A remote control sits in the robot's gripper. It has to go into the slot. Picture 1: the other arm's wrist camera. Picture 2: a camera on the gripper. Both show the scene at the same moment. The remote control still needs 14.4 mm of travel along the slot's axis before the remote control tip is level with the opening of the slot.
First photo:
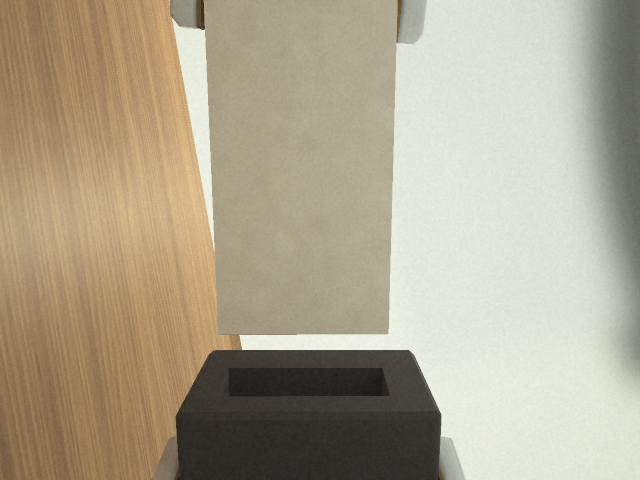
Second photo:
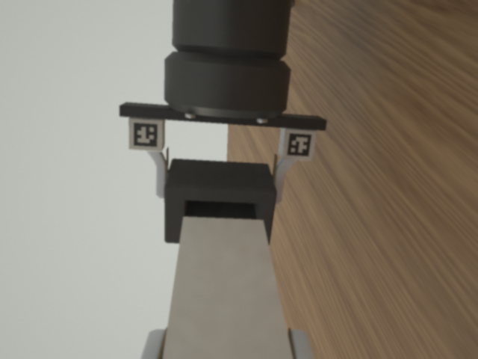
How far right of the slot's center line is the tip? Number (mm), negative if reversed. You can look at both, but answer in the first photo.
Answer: +0.1
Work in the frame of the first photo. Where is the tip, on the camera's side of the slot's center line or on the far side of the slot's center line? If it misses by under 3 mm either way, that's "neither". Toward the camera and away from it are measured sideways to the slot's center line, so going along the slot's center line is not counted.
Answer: neither
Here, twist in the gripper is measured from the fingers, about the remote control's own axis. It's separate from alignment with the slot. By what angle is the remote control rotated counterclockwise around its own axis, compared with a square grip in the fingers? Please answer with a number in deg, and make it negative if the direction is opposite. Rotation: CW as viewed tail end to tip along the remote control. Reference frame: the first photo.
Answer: -4
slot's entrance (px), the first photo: (304, 381)
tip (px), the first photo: (304, 324)
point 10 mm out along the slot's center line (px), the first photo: (304, 342)
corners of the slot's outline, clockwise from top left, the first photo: (228, 368), (382, 367), (390, 395), (216, 396)
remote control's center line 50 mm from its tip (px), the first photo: (302, 110)
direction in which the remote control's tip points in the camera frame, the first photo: [0.00, 0.98, 0.20]
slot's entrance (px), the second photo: (222, 214)
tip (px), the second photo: (222, 230)
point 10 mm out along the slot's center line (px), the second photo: (222, 224)
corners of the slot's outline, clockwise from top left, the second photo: (184, 199), (261, 203), (258, 227), (183, 224)
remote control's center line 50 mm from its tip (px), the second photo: (225, 303)
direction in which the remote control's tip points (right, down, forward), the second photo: [-0.06, -0.45, 0.89]
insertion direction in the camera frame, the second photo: [-0.06, -0.45, 0.89]
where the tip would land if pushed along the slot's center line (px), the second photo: (222, 215)
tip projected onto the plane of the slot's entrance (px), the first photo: (304, 380)
